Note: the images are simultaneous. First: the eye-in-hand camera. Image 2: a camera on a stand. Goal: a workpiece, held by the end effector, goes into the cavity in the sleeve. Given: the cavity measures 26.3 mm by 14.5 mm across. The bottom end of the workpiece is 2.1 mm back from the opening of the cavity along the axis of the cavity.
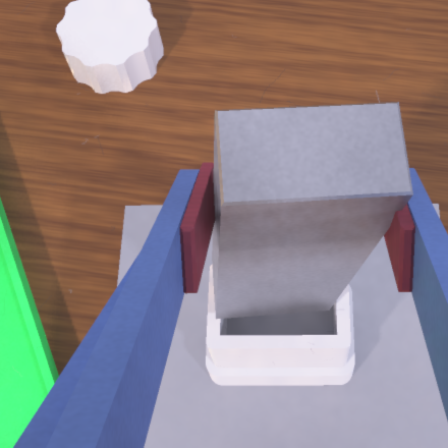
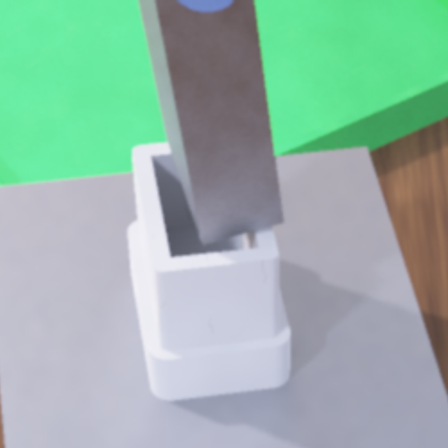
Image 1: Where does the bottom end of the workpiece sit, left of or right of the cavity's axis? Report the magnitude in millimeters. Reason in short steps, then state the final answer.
Tip at [270, 284], cavity at [278, 304]
Gap along the axis ≈ 2.1 mm
Pushed straight in, it lands at [270, 288]
Its miss has a component of 6.7 px left
Scale that way ≈ 4.37 px/mm
Offset = 6.7 / 4.37 = 1.5 mm
=> 1.5 mm left
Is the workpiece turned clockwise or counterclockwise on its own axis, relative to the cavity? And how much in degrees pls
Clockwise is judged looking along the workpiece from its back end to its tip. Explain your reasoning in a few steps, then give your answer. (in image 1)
Across its tip, its midline runs from [213, 289] to [325, 281]
Matched to the cavity, that would run from [213, 283] to [325, 286]
So it's rolled about 6° counterclockwise
=> 6° counterclockwise
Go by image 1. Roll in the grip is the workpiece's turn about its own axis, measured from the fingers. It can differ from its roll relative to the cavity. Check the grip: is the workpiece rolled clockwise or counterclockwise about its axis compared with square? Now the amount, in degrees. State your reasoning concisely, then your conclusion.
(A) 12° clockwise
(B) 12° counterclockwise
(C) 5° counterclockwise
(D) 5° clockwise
Across its tip, its midline runs from [213, 289] to [325, 281]
Square in the fingers, that would run from [213, 283] to [325, 286]
So it's rolled about 5° counterclockwise
=> C
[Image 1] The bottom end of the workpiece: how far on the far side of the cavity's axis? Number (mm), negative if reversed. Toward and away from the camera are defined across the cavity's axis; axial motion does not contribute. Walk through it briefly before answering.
Image 1: tip at [270, 284], cavity at [278, 304]
Image 2: tip at [224, 180], cavity at [203, 200]
Let g be the gap along the axis, d the offset away from image 1's camera, and s the offset to the right in image 1
s ≈ -1.5 mm
In image 1 it looks 4.4 mm out along the axis: 0.31 g + 0.95 d + 0.01 s = 4.4
In image 2 it looks 3.1 mm out along the axis: 0.77 g + 0.13 d - 0.63 s = 3.1
Solving: g = 2.1 mm, d = 4.0 mm
=> 4.0
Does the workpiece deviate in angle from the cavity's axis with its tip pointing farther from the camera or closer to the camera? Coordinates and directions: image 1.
Farther
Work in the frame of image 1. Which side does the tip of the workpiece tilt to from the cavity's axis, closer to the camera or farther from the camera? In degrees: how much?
7° farther
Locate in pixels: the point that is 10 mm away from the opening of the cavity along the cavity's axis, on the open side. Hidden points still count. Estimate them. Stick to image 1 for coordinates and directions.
[277, 289]
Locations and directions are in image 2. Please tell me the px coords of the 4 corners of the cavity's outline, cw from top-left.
[150, 155], [234, 146], [258, 248], [170, 258]
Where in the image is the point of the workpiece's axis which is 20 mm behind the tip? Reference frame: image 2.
[208, 90]
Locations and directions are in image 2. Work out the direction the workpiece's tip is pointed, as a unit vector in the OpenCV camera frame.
[0.09, 0.52, 0.85]
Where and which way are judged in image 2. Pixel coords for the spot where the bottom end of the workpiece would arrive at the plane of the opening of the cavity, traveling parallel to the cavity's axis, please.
[224, 190]
